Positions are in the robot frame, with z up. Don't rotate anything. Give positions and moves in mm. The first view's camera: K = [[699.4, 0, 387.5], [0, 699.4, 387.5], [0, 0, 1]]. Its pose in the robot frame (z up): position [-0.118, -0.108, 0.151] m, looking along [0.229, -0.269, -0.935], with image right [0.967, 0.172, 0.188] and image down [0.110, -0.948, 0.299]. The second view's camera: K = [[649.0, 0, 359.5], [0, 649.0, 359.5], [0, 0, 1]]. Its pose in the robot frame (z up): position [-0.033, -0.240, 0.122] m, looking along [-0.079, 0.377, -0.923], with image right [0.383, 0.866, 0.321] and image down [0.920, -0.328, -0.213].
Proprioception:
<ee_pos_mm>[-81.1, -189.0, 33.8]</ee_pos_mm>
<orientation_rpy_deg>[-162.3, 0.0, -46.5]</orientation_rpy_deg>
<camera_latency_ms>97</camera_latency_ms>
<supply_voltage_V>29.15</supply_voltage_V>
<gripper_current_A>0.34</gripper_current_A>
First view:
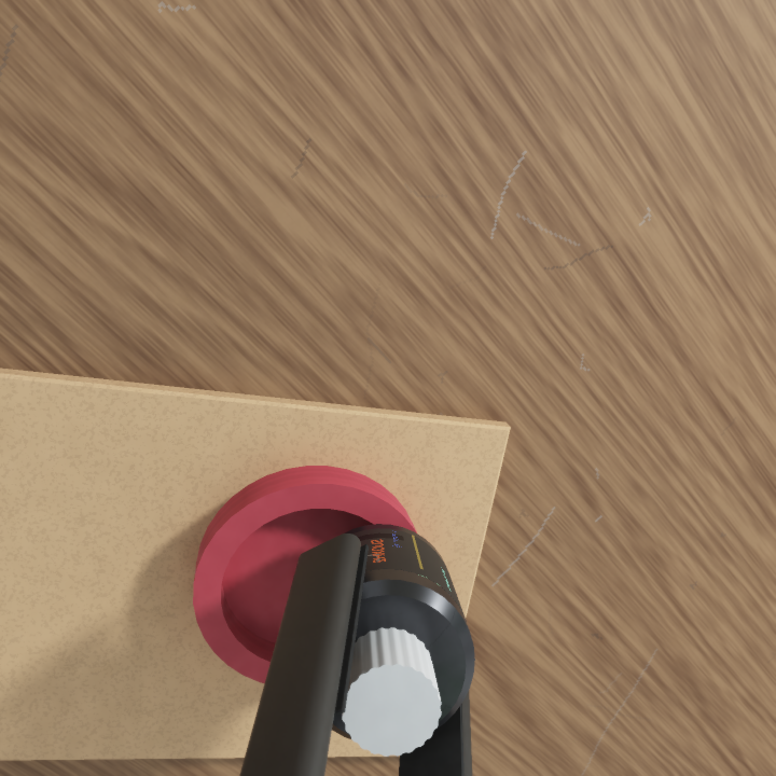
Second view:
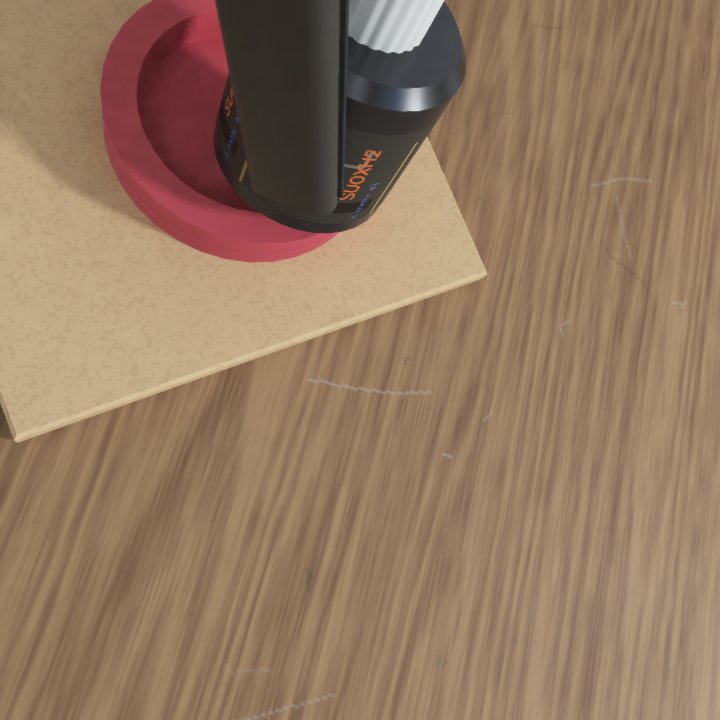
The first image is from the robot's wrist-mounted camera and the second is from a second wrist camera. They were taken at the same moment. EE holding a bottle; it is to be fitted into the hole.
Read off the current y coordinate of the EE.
-189.0 mm
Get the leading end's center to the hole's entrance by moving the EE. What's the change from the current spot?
[-13.8, -3.0, -3.0]
